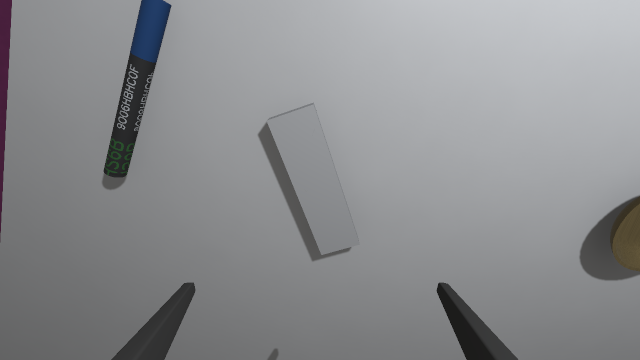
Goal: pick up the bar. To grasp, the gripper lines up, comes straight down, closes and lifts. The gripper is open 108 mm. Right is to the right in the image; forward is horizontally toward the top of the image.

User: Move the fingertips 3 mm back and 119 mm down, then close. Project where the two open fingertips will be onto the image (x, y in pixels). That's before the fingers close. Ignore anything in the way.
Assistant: (255, 184) and (379, 185)

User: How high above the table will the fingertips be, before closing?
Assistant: 8 mm

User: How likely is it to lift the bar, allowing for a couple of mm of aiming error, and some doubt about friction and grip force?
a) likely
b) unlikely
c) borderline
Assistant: a

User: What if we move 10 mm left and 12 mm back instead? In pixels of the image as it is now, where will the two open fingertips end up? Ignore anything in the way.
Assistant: (179, 306) and (412, 307)

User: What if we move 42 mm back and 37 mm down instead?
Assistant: (232, 292) and (401, 292)

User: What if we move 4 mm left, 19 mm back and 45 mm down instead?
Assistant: (224, 255) and (395, 255)

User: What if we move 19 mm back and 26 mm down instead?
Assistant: (221, 277) and (412, 277)

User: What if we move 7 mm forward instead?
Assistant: (191, 273) and (440, 274)

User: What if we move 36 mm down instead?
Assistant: (222, 238) and (411, 239)

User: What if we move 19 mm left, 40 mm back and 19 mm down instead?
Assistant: (187, 314) and (377, 314)
